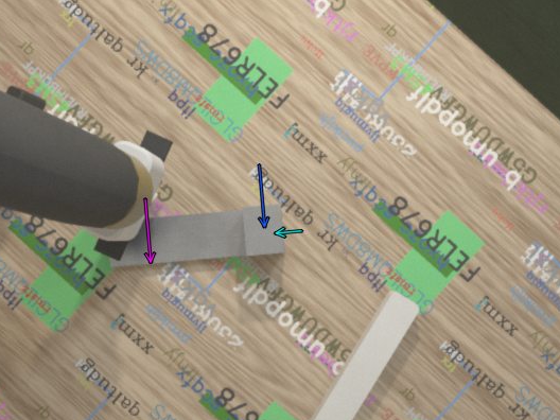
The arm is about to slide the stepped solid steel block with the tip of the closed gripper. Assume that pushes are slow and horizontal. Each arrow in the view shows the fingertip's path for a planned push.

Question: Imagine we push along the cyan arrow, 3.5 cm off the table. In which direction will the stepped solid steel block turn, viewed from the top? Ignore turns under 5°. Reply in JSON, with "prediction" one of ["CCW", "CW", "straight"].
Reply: {"prediction": "straight"}
